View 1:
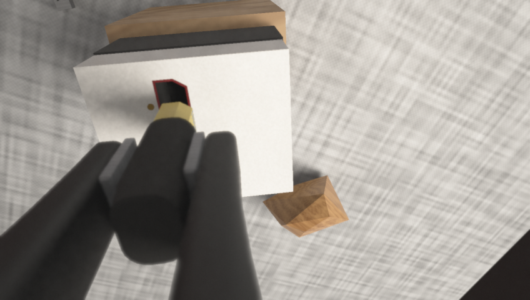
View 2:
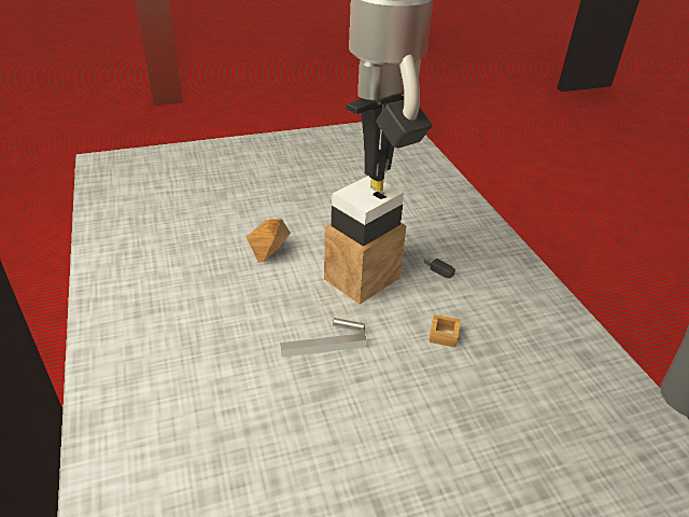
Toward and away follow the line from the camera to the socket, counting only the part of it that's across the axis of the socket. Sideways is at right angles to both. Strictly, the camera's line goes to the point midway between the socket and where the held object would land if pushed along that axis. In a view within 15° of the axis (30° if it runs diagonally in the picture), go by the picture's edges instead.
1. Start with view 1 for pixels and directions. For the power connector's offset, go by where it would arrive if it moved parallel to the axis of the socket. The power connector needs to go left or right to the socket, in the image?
Left
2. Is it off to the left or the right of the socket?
right
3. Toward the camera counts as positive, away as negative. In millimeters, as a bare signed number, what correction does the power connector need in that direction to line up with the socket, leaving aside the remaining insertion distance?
1
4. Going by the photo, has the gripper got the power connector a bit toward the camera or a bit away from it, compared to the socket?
A bit away from the camera, 1 mm.
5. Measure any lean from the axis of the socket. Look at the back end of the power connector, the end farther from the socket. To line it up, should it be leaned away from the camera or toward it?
Away
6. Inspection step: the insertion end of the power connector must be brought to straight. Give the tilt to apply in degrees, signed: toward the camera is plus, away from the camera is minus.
1.9°
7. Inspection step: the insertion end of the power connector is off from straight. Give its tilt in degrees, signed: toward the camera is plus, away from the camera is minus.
-1.9°
